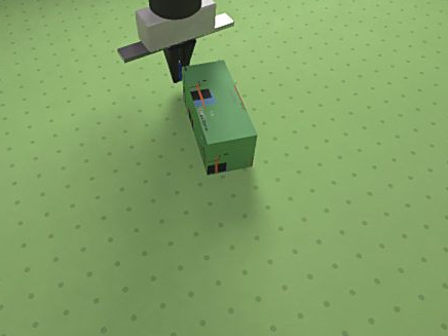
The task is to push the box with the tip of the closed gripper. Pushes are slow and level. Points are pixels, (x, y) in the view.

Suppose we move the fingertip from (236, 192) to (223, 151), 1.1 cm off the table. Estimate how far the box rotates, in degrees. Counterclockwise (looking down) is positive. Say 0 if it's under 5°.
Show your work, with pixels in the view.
In the view, it goes mostly up.
The center of mass is at (215, 115). Projected to the push's height, it's at (215, 124).
The push's line passes through the center of mass.
Pushing up, through the center of mass, slides it with almost no turn.
Answer: 0
